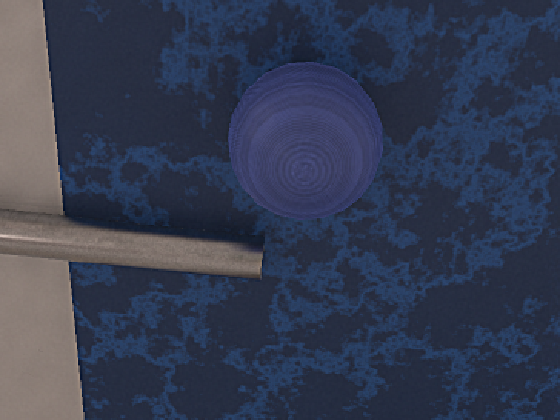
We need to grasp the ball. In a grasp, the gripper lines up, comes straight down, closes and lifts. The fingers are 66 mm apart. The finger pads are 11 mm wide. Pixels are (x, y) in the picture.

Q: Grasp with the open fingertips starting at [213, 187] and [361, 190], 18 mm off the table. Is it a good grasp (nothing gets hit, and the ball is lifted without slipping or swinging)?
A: No.
